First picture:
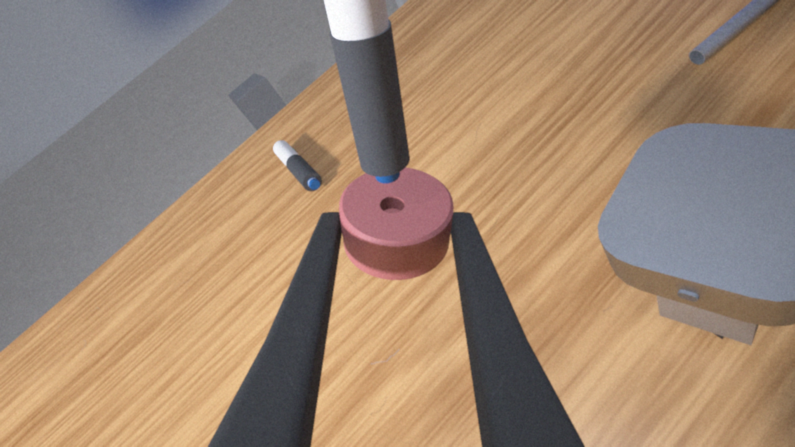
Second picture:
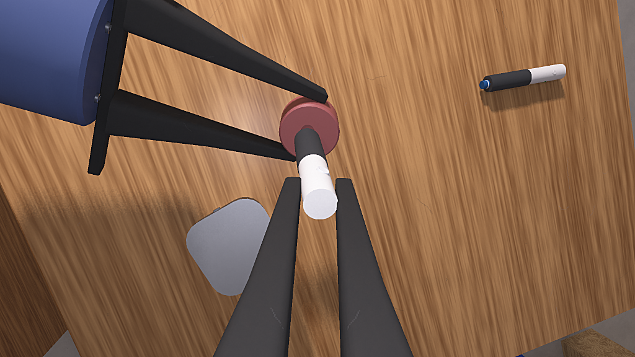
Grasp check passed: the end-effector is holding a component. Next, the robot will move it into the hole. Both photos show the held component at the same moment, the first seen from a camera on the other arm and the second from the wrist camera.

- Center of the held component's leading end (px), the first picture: (387, 175)
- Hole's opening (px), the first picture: (392, 204)
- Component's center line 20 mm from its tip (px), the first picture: (375, 110)
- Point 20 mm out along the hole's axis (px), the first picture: (391, 148)
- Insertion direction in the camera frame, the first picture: [0.00, 0.69, 0.73]
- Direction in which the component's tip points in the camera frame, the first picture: [0.13, 0.70, 0.70]
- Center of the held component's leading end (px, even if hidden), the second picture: (306, 137)
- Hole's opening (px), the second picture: (307, 130)
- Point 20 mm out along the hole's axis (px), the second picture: (307, 147)
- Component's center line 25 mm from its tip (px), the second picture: (310, 155)
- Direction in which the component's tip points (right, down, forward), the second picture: [-0.09, -0.43, 0.90]
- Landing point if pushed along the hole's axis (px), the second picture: (306, 128)
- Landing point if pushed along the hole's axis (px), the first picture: (388, 207)
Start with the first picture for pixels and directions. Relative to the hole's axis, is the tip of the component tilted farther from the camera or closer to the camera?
Closer
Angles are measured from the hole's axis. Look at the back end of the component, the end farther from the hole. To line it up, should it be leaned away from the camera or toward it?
Toward it
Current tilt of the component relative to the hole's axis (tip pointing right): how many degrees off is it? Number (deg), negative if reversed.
8
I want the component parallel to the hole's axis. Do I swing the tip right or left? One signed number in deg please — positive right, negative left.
-8
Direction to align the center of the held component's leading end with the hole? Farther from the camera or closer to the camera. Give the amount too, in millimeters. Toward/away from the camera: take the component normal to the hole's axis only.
1 mm farther
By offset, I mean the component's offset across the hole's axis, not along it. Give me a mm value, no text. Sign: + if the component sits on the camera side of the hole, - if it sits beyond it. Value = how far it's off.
1
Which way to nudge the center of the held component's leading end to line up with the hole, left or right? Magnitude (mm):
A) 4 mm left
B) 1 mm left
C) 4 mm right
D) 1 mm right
D
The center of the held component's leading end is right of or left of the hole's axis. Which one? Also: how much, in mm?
1 mm left
